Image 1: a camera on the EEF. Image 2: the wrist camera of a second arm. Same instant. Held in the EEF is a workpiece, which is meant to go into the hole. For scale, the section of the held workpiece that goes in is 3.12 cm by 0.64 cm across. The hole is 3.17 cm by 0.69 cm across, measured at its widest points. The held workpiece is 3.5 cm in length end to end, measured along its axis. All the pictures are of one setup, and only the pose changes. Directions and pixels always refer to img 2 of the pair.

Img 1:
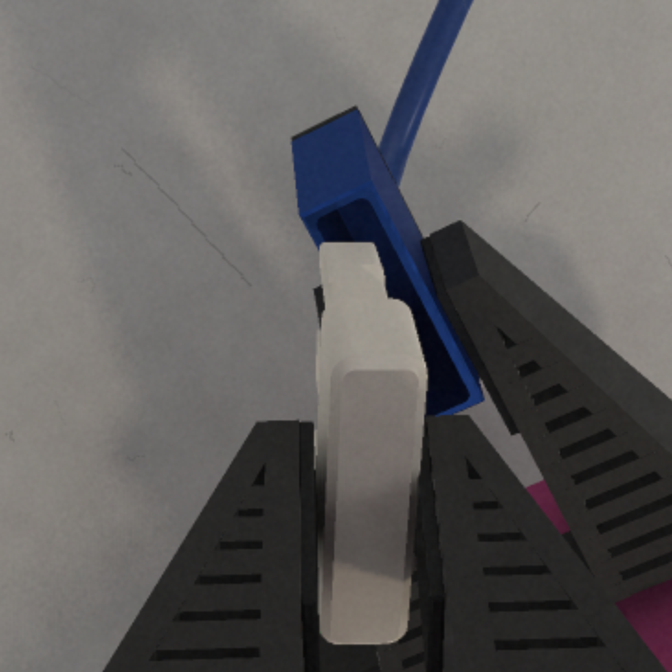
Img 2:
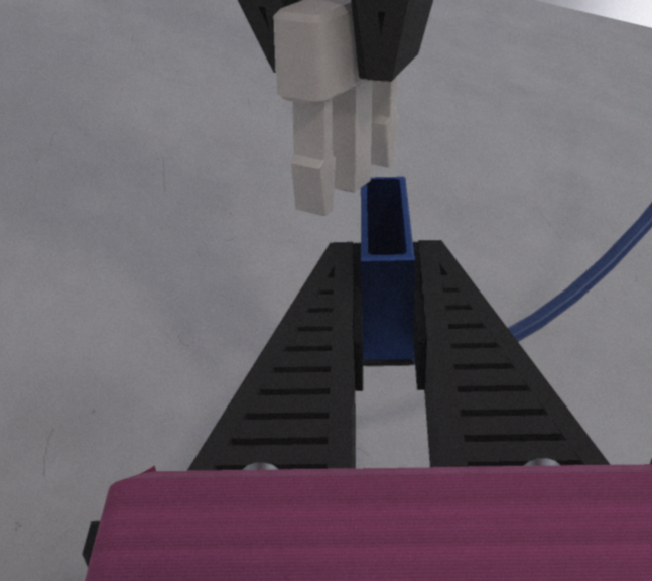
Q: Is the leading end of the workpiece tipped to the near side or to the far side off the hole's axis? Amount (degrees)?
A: near side, 2 deg
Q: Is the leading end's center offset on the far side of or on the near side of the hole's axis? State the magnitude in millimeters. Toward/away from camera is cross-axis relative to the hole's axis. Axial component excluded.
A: far side, 1.5 mm
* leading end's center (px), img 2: (347, 184)
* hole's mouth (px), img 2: (385, 213)
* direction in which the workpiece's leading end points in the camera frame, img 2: [0.00, 0.86, 0.51]

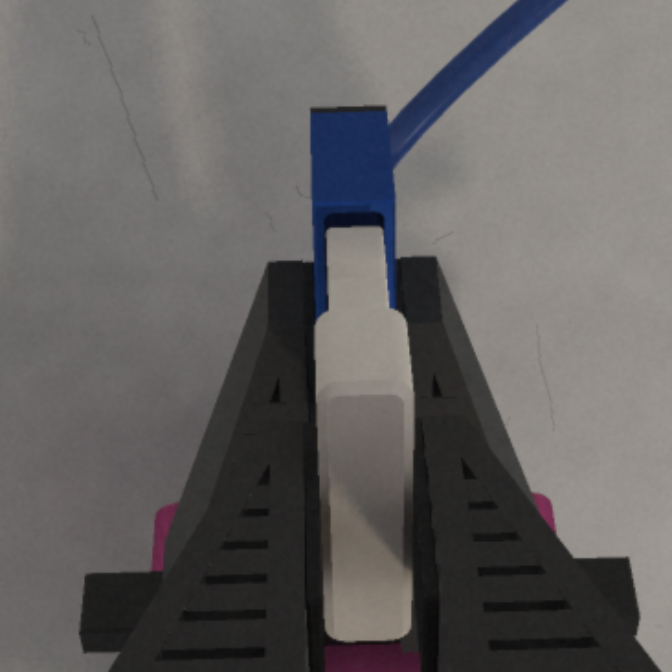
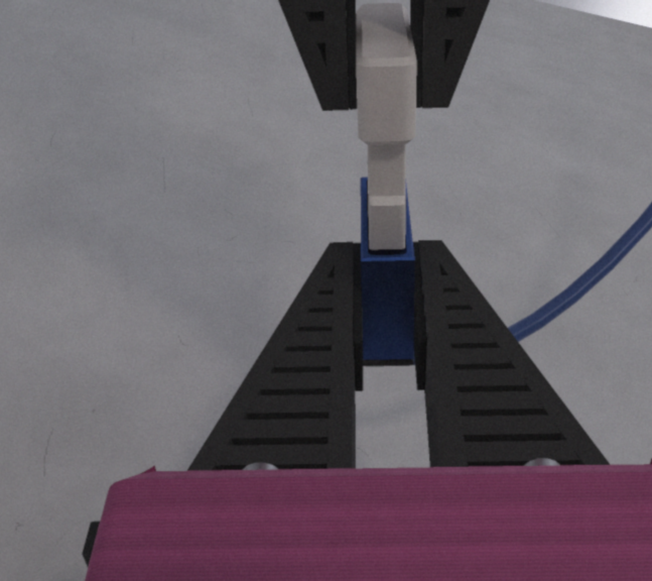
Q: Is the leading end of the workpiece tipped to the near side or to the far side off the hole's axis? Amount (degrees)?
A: 0 deg
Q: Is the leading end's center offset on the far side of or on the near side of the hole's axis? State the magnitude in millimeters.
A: 0.0 mm
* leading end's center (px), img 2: (385, 212)
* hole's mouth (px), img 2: (385, 213)
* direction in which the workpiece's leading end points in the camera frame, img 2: [0.03, 0.85, 0.53]

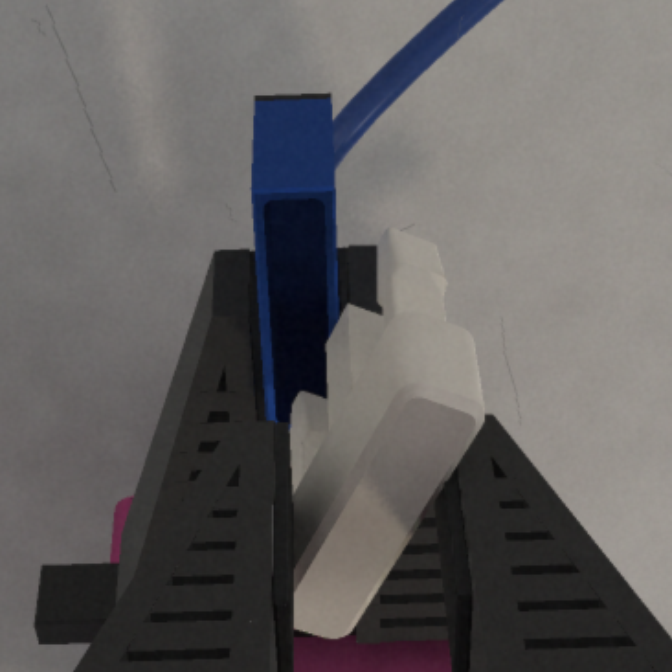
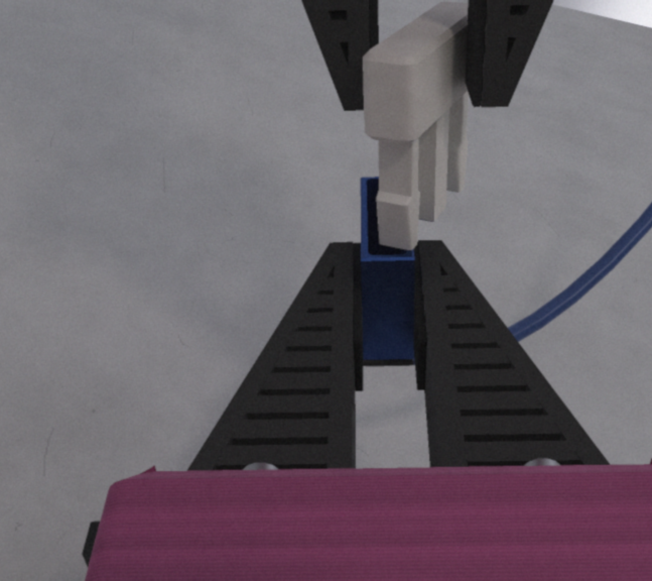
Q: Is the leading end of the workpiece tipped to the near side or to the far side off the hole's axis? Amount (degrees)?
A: 0 deg
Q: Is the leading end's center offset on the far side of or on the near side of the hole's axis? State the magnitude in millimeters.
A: near side, 1.3 mm
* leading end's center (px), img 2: (424, 213)
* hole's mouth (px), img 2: (385, 213)
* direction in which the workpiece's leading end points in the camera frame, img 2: [0.03, 0.85, 0.53]

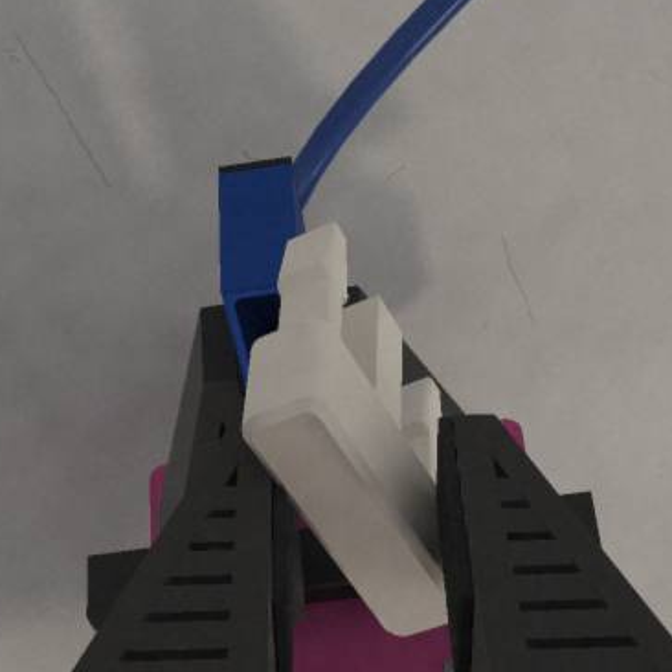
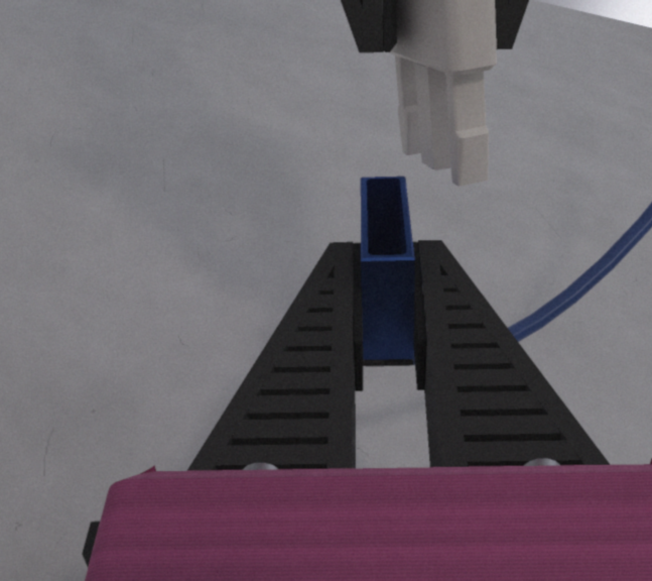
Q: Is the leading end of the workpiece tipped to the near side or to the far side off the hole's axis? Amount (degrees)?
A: near side, 7 deg
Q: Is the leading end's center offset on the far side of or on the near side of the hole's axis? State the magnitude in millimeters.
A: far side, 13.8 mm
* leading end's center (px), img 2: (442, 165)
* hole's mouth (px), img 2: (385, 213)
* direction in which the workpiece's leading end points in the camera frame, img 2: [0.11, 0.91, 0.41]

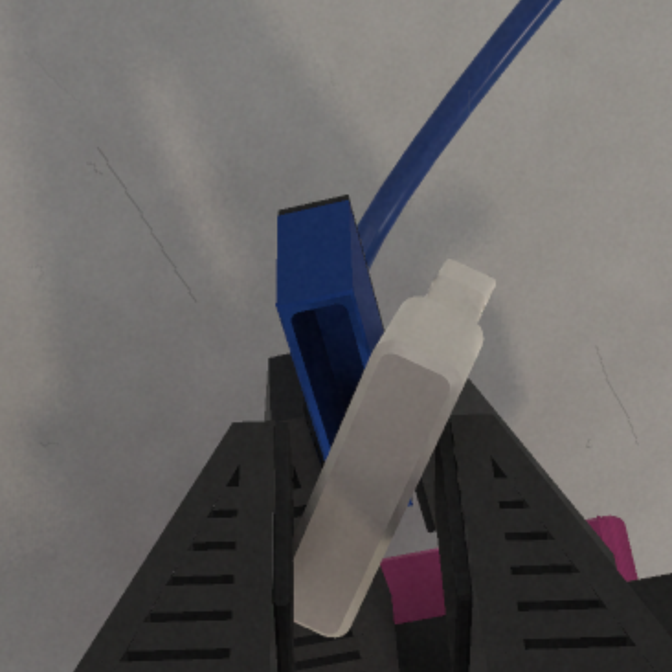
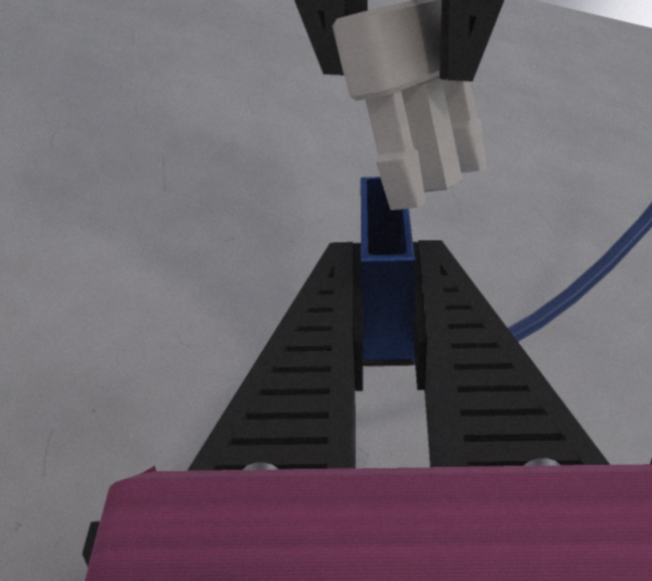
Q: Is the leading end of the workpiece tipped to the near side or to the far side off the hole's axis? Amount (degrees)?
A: near side, 14 deg
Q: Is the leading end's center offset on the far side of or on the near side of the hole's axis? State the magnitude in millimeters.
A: far side, 6.4 mm
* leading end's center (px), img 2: (441, 187)
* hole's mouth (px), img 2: (385, 213)
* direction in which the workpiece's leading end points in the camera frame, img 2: [0.24, 0.93, 0.28]

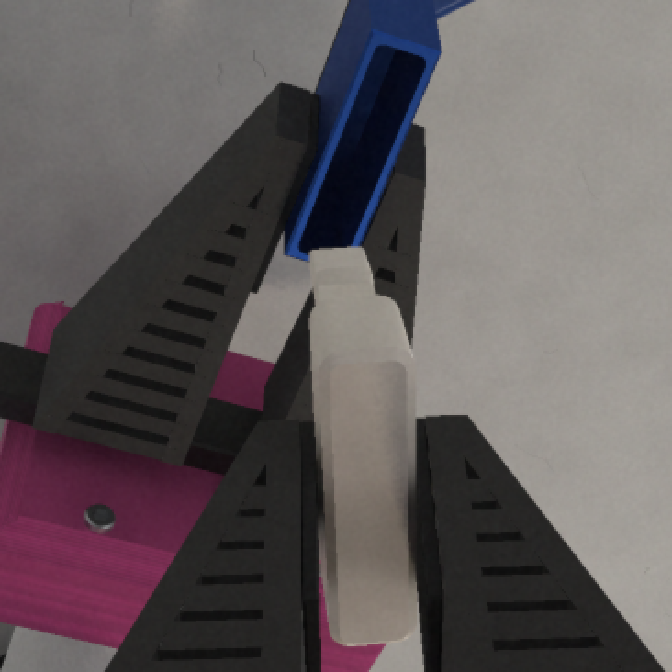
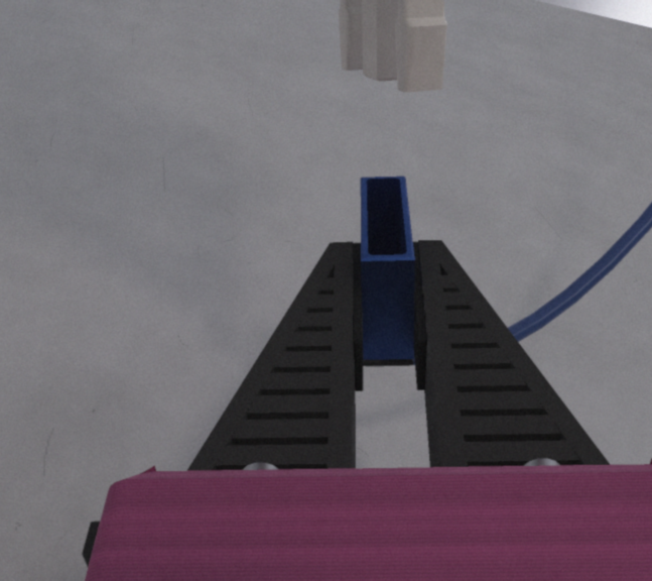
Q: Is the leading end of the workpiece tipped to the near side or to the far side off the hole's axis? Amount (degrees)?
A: near side, 10 deg
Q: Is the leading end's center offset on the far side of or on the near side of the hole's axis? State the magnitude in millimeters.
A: near side, 10.7 mm
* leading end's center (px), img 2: (388, 78)
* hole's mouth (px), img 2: (385, 213)
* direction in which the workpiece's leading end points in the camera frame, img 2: [0.02, 0.93, 0.37]
